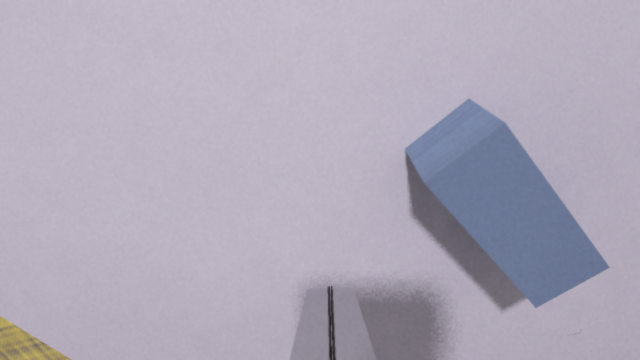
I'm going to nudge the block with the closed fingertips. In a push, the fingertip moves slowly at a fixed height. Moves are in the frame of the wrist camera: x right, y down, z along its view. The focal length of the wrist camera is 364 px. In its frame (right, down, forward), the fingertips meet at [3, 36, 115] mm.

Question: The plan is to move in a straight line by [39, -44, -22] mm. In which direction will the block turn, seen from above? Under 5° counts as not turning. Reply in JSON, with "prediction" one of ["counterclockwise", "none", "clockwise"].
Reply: {"prediction": "clockwise"}
